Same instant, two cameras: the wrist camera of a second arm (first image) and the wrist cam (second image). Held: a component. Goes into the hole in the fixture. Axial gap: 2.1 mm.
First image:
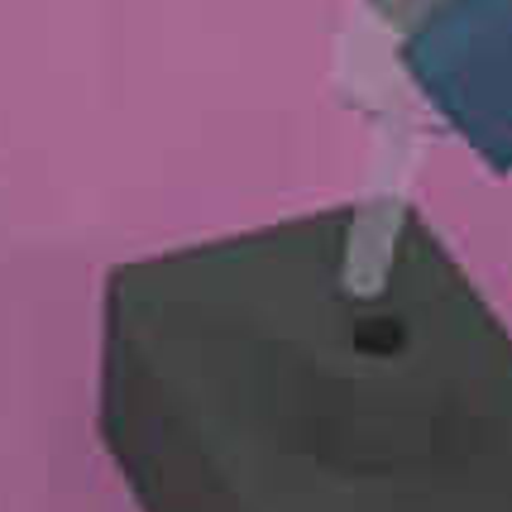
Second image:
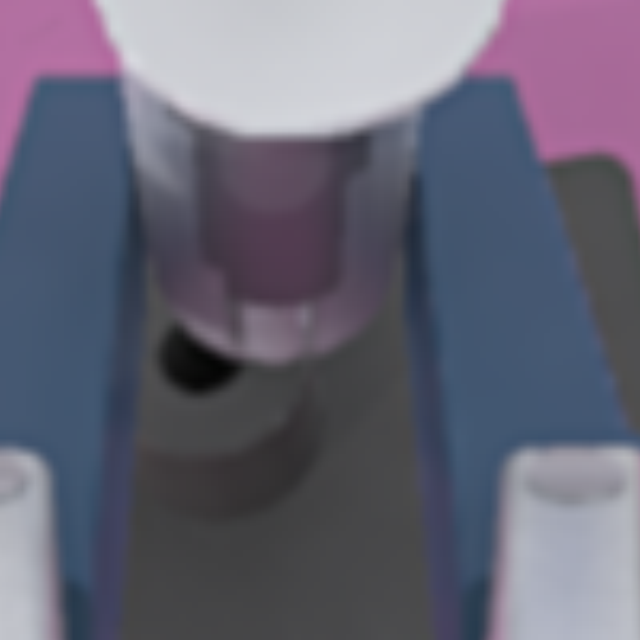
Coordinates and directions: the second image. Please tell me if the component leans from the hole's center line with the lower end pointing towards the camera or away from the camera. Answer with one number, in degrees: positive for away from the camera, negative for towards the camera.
9

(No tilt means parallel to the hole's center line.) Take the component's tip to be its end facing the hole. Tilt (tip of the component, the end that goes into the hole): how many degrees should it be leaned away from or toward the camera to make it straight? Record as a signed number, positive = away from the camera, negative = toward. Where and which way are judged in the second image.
-9°

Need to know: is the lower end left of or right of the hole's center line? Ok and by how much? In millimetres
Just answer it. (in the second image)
right, 5.3 mm

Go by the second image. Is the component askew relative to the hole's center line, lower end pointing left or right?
left

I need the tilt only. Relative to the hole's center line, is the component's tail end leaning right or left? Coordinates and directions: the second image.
right

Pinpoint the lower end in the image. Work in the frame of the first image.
(360, 286)

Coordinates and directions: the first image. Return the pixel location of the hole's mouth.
(377, 335)

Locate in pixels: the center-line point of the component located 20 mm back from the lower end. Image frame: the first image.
(406, 115)

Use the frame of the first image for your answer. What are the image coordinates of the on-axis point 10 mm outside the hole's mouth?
(390, 260)

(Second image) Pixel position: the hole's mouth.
(201, 354)

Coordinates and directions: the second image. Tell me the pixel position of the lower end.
(275, 335)

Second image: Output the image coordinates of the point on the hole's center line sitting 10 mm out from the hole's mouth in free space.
(185, 297)

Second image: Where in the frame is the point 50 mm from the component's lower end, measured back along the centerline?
(273, 89)

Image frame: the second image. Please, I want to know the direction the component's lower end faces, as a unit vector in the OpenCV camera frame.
[0.00, 0.28, 0.96]

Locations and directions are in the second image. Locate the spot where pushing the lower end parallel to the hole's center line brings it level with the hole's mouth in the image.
(277, 346)

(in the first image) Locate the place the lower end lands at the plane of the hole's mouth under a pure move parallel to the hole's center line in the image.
(357, 301)

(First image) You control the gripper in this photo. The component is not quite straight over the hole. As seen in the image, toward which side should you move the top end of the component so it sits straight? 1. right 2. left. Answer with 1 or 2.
2

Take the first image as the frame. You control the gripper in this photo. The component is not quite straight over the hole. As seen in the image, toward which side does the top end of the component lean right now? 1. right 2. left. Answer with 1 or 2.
1
